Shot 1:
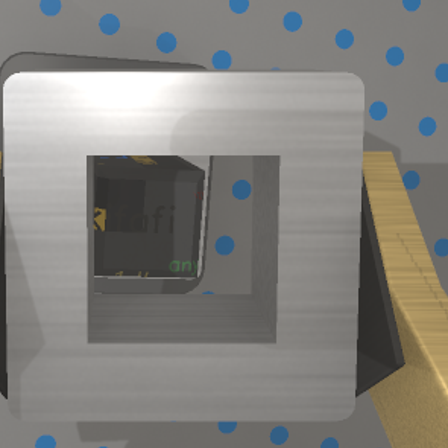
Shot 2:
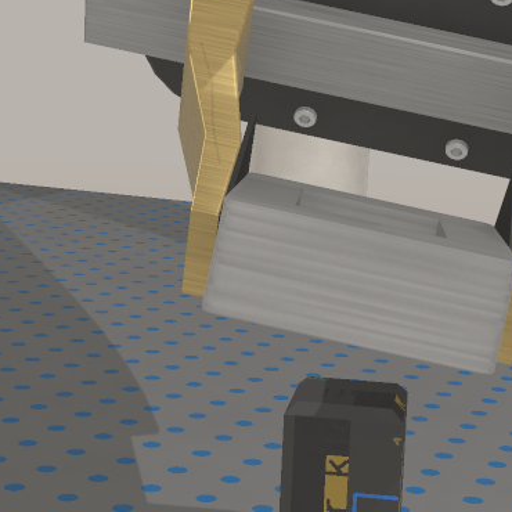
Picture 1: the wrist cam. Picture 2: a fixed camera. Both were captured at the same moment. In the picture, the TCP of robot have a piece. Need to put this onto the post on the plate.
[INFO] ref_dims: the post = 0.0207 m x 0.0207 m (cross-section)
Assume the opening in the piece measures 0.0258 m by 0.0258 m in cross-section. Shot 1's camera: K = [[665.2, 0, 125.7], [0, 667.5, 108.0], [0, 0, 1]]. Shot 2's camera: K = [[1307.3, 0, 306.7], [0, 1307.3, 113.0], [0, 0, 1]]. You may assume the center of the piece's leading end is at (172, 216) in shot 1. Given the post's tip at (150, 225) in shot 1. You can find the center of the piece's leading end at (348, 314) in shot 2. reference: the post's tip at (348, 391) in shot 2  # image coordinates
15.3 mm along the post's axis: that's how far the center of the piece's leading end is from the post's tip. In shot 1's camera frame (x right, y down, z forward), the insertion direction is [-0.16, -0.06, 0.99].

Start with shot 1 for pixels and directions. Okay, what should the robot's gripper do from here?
Swing the piece's back end 9° right, pivoting on its leading end. Twist it 4° clockwise, as seen from its back end. Shift the piece 5.0 mm down in the image. Then push it straight on.
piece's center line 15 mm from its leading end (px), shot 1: (180, 243)
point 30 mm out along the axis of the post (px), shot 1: (191, 275)
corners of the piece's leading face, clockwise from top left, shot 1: (24, 69), (323, 69), (316, 359), (27, 359)
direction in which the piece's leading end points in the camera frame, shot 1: [0.00, -0.08, 1.00]
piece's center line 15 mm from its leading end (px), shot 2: (366, 232)
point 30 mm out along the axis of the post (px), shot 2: (357, 227)
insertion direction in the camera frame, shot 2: [-0.05, 1.00, 0.07]
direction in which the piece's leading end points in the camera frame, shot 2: [-0.21, 0.98, 0.05]
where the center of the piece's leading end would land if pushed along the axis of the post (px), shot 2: (344, 399)
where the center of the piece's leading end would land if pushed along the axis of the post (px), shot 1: (154, 198)

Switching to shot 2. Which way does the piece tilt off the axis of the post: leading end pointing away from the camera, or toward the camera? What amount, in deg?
toward, 1°
